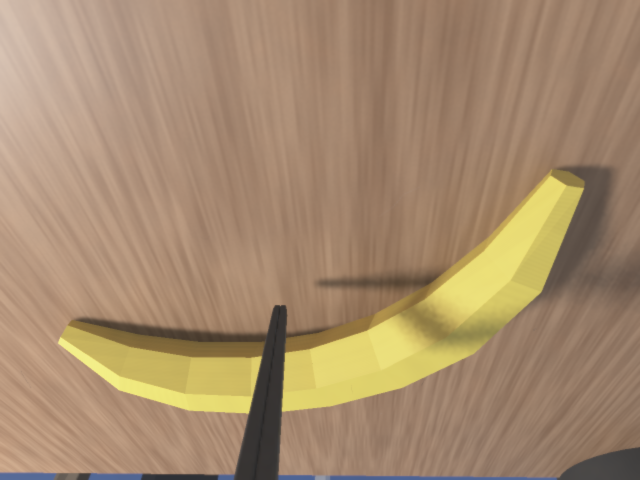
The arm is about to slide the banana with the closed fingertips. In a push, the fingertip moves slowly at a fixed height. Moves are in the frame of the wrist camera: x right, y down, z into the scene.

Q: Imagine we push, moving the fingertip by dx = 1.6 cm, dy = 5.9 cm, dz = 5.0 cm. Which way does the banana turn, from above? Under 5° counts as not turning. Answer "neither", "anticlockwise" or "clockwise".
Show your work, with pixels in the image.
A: The push goes from [280, 308] to [324, 414].
In the image, it goes mostly down.
The center of mass is at [311, 349].
The push's line passes left of the center of mass.
Pushing down, left of the center of mass, turns it counterclockwise.
Answer: anticlockwise

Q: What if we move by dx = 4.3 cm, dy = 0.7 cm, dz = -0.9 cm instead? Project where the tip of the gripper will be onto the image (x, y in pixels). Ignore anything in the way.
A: [411, 336]

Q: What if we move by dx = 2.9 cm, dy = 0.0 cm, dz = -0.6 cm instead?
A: [368, 311]

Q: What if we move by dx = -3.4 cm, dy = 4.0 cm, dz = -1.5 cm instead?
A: [162, 447]

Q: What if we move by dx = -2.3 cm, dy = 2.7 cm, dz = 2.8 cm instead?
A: [232, 360]

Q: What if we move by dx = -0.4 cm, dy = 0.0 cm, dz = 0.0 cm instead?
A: [270, 308]
